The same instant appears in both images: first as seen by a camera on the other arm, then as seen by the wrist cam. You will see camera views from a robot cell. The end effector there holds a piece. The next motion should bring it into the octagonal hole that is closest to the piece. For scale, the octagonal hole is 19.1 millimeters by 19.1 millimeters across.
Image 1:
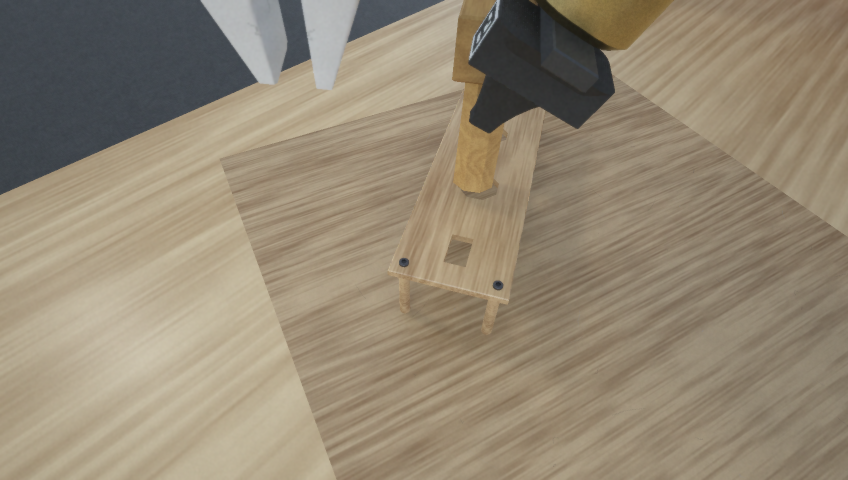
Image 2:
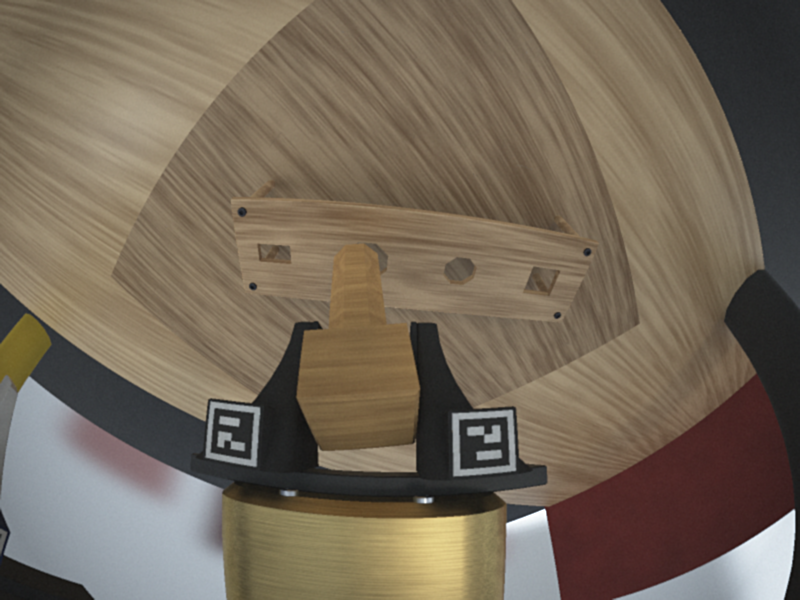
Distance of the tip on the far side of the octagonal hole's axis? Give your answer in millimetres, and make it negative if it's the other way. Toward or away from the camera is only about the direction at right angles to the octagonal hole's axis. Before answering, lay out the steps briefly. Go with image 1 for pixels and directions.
Image 1: tip at [472, 180], octagonal hole at [478, 185]
Image 2: tip at [356, 262], octagonal hole at [366, 261]
Let g be the gap along the axis, d the offset away from image 1's camera, and s the offset to the right in image 1
s ≈ -3.0 mm
In image 1 it looks 1.9 mm out along the axis: 0.73 g + 0.68 d + 0.01 s = 1.9
In image 2 it looks -4.0 mm across the axis (right is positive): 0.98 d + 0.18 s = -4.0
Solving: g = 5.9 mm, d = -3.5 mm
=> -3.5
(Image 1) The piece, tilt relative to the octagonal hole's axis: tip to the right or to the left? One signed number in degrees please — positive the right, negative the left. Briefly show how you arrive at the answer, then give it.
Tip at [472, 180]
20 mm back along its center line: [478, 143]
If it were straight, that would be at [477, 146]
The difference has a component of 0.7 px to the right
At about 2.25 px/mm, that's 0.7 / 2.25 = 0.3 mm
Its back end leans asin(0.3 / 20) = 1° that way, so its tip points to the left
=> -1
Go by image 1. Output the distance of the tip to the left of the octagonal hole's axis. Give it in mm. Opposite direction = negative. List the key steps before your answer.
Tip at [472, 180], octagonal hole at [478, 185]
Gap along the axis ≈ 5.9 mm
Pushed straight in, it lands at [471, 189]
Its miss has a component of 6.1 px to the left
Scale that way ≈ 2.05 px/mm
Offset = 6.1 / 2.05 = 3.0 mm
=> 3.0
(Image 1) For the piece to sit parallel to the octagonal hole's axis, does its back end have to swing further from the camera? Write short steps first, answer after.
Tip at [472, 180]
20 mm back along its center line: [478, 143]
If it were straight, that would be at [477, 146]
The difference has a component of 3.4 px further from the camera
At about 1.42 px/mm, that's 3.4 / 1.42 = 2.4 mm
Its back end leans asin(2.4 / 20) = 7° that way, so its tip points nearer to the camera
=> no
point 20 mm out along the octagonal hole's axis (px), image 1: [483, 153]
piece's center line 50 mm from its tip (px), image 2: [359, 350]
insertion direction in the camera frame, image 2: [0.00, -0.62, 0.79]
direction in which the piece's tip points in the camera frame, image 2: [-0.12, -0.62, 0.77]
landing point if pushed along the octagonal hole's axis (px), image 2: [357, 255]
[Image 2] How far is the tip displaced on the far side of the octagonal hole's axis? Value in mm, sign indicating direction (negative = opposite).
-2.2
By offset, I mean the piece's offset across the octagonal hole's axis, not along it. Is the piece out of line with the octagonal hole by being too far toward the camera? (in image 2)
Yes
